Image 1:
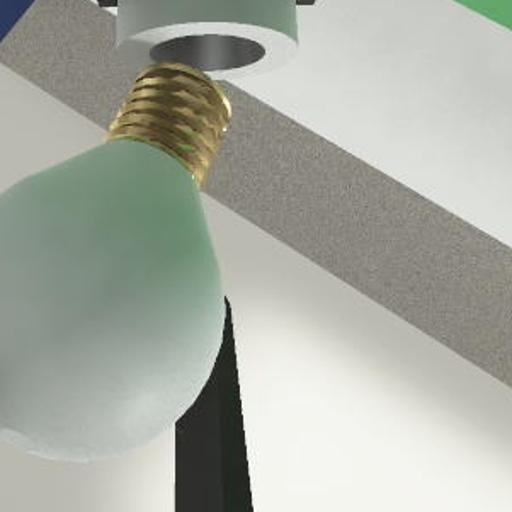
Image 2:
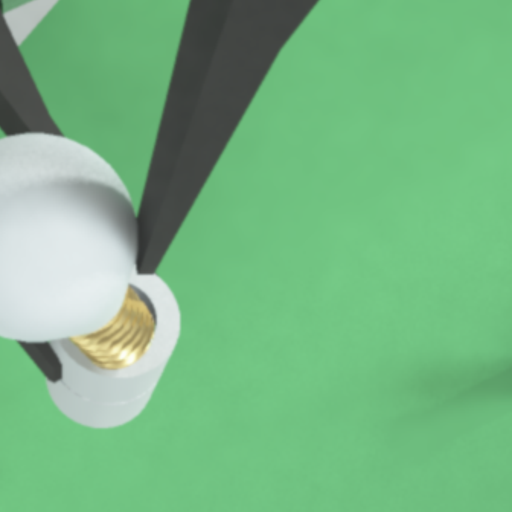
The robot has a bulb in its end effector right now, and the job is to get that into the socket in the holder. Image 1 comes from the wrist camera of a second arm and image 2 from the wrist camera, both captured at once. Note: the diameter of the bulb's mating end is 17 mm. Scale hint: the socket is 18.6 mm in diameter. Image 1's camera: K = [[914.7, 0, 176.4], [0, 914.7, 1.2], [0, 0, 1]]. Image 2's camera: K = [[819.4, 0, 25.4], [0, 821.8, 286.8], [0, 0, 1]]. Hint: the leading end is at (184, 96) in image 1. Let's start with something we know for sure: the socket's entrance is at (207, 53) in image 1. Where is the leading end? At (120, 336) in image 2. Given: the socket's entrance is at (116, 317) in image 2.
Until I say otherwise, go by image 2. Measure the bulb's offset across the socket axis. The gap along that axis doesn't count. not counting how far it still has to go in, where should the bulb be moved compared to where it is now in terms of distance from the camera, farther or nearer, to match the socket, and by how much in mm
farther, 6.6 mm
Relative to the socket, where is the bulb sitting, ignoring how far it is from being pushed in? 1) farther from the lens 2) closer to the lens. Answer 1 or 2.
2
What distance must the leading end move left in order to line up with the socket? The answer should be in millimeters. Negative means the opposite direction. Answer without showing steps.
2.1
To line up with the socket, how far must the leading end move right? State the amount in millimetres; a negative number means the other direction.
-2.1
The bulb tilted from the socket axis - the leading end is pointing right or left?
right
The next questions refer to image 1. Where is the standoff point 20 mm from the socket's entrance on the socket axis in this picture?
(209, 179)
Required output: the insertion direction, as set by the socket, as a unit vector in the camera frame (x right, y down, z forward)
[-0.01, -0.93, 0.37]
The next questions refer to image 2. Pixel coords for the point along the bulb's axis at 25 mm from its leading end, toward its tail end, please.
(68, 277)
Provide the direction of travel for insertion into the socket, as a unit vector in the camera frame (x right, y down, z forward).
[-0.02, 0.44, 0.90]
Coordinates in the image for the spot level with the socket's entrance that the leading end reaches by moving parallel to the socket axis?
(117, 345)
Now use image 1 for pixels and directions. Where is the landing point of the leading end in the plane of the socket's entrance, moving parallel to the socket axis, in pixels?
(184, 65)
